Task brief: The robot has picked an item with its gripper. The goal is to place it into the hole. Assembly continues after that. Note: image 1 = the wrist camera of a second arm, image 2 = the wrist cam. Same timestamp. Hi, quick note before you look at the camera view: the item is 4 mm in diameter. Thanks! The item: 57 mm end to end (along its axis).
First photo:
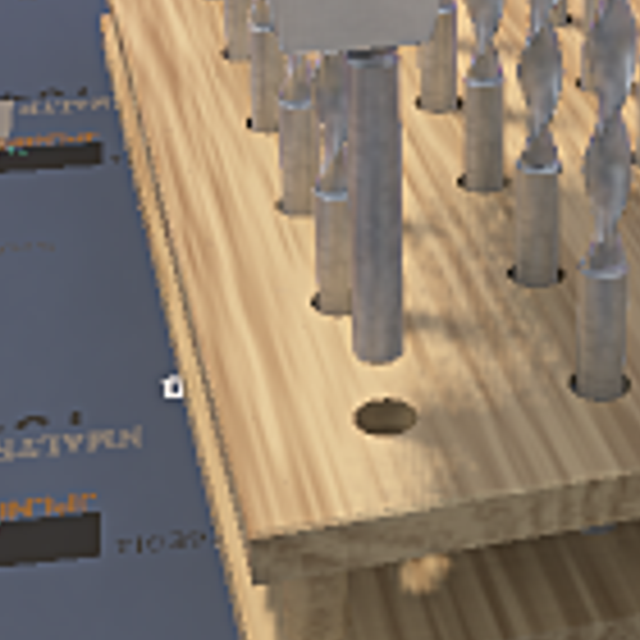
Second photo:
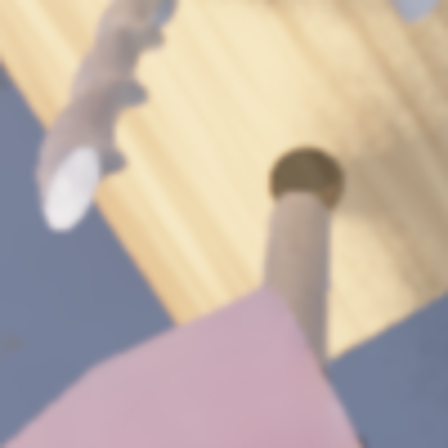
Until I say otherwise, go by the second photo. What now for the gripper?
It's lined up and straight, so slide it straight in.
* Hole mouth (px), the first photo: (385, 417)
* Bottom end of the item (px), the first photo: (378, 353)
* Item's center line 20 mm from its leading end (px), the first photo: (373, 122)
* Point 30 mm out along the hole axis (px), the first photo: (377, 72)
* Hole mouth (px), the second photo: (306, 182)
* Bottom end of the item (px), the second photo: (299, 220)
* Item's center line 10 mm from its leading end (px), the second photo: (295, 282)
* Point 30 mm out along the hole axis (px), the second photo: (296, 386)
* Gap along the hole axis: 6 mm
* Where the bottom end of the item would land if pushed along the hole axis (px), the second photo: (301, 186)
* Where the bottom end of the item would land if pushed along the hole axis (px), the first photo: (380, 418)

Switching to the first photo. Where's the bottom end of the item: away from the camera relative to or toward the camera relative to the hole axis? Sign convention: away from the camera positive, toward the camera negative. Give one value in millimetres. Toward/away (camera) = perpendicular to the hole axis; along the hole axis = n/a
0
